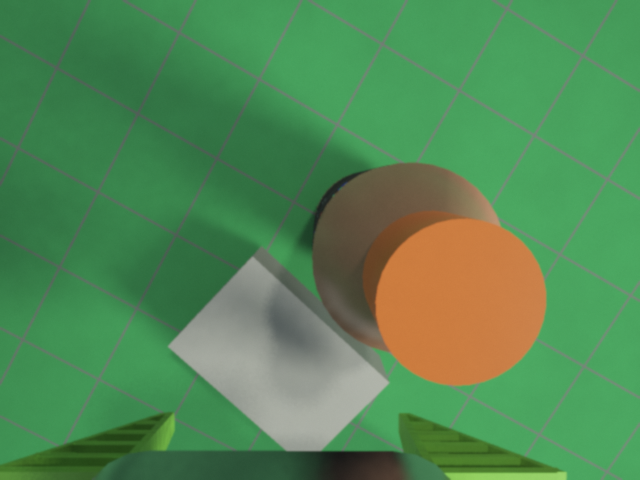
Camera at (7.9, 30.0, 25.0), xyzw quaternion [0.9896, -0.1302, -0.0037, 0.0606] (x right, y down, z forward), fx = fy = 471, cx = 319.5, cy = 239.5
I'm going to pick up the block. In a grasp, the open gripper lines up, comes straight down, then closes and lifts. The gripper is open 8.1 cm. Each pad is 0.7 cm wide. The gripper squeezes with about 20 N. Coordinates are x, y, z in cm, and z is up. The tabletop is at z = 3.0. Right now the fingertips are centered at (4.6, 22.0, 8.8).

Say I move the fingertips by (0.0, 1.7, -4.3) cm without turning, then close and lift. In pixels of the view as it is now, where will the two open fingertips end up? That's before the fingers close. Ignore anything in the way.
(191, 337) and (372, 338)

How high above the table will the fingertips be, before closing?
1.5 cm

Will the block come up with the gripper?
No.
